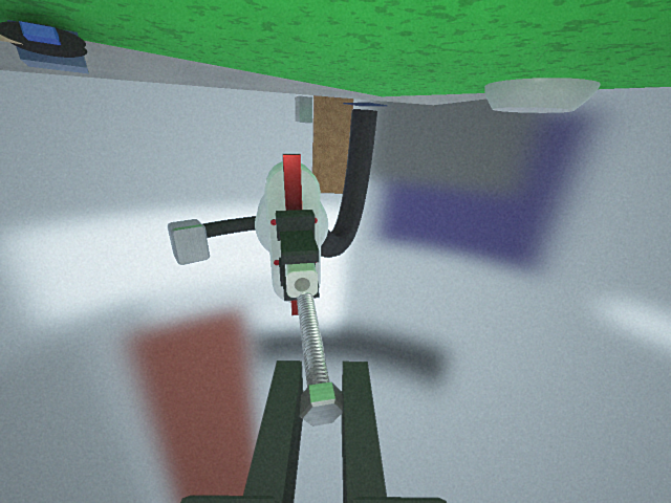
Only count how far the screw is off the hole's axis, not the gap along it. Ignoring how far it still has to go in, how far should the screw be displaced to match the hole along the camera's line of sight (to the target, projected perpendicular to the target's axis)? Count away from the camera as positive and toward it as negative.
+10.0 mm

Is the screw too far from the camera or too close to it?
Too close to the camera, by 10.0 mm.

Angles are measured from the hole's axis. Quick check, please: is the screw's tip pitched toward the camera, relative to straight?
Yes

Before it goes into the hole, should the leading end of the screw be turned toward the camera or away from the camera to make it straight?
away

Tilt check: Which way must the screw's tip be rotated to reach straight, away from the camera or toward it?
The tip must be rotated 8° away from the camera.
